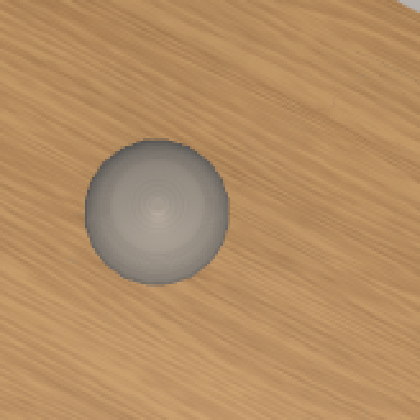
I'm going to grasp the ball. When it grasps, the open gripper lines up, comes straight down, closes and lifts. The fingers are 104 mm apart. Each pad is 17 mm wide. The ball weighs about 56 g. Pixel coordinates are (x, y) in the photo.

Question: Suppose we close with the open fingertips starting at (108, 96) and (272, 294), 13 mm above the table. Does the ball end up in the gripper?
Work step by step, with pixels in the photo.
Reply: Way in: clear.
The fingers overlap it by 42 mm from their tips.
Width at the pads: 53 mm
Once gripped, the pads press on it about 15° from head-on.
Weight: about 56 g
Center of mass: (156, 212), 17 mm horizontally from the middle of where it's gripped
The pads can hold that.
Answer: Yes.
